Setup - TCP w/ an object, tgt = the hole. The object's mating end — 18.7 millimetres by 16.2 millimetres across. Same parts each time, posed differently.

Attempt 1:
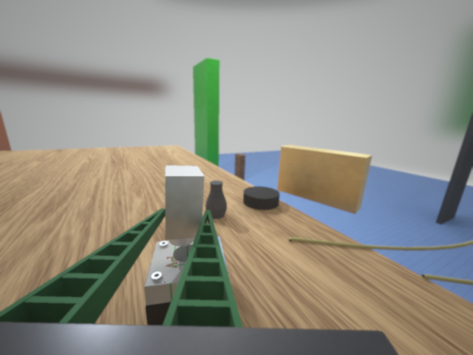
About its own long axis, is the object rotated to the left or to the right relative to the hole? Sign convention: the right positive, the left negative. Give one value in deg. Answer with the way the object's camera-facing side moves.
+6
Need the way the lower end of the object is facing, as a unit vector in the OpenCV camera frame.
[-0.08, 0.97, 0.23]

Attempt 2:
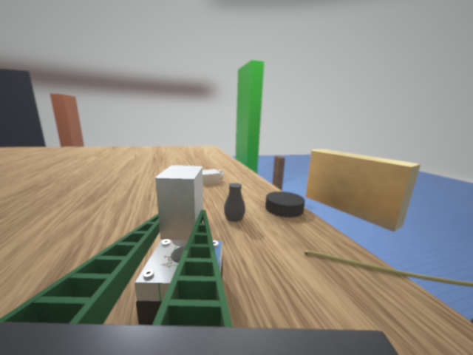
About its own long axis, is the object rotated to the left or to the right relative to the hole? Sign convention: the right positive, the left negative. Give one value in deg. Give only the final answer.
0
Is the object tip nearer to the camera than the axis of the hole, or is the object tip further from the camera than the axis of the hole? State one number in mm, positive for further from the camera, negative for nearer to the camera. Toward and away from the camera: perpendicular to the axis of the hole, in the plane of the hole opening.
0.0
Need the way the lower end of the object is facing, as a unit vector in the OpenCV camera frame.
[-0.03, 0.96, 0.28]

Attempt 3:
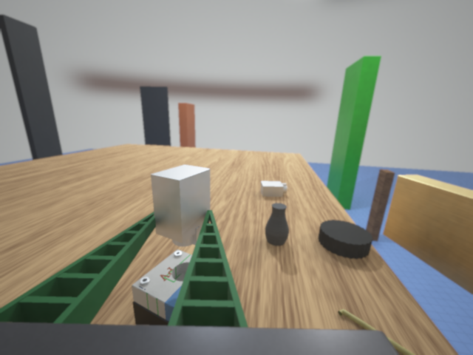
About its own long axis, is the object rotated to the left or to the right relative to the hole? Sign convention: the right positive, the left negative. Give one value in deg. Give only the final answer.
0
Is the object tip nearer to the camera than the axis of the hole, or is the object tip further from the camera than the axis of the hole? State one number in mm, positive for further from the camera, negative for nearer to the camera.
-0.7
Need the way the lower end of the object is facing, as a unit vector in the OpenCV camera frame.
[-0.03, 0.96, 0.28]
